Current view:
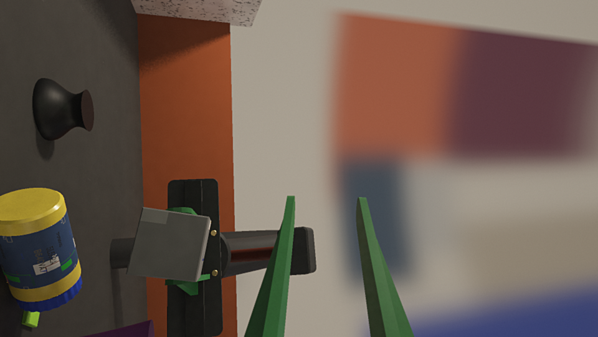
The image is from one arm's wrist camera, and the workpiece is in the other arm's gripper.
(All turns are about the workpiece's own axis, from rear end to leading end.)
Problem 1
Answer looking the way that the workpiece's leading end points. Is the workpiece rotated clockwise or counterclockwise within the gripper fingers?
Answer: Counterclockwise

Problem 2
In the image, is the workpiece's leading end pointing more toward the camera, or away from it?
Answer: Toward

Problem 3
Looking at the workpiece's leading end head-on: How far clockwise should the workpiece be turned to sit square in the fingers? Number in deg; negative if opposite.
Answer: -13

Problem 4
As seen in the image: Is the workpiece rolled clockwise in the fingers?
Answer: Yes

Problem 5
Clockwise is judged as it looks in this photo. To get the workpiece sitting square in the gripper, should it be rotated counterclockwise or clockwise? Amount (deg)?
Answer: 13° counterclockwise
